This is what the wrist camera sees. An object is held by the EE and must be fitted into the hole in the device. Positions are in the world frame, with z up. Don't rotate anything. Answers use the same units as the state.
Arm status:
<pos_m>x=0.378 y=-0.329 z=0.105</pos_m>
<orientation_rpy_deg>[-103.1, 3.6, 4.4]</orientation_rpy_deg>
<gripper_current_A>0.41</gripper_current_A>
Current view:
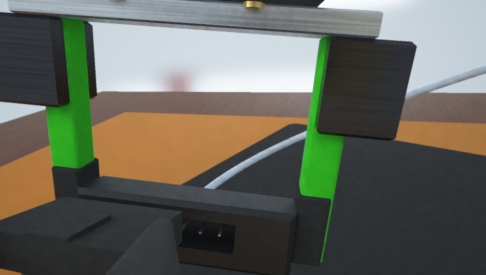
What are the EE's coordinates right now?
x=0.378 y=-0.329 z=0.105
